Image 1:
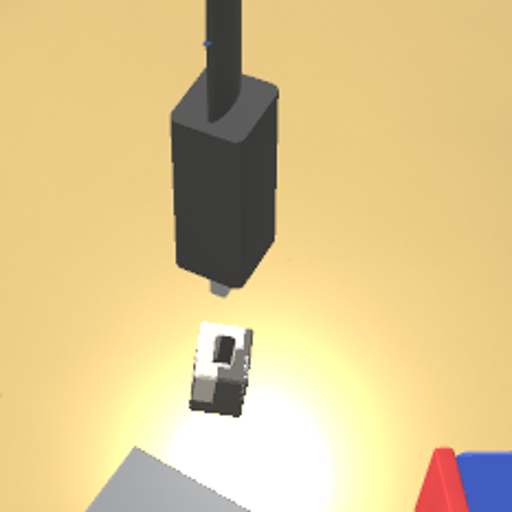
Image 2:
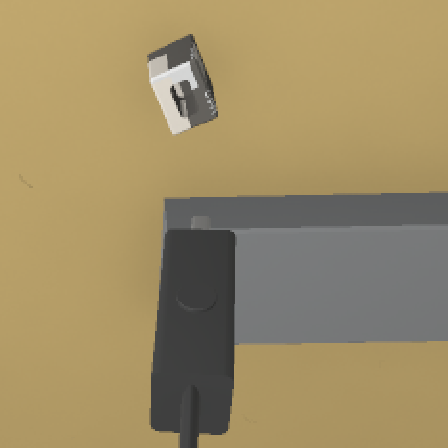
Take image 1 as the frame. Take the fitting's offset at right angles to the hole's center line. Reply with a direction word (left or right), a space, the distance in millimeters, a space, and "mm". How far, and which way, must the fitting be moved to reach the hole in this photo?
right 1.7 mm

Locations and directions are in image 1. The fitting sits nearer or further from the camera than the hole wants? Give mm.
Nearer, 7.6 mm.

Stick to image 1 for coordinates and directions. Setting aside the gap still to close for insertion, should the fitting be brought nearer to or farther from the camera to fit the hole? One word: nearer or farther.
farther

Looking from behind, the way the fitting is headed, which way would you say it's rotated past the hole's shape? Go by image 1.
Clockwise.

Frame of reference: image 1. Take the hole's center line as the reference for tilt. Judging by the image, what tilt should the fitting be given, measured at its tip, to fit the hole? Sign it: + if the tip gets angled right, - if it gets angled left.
-7.2°
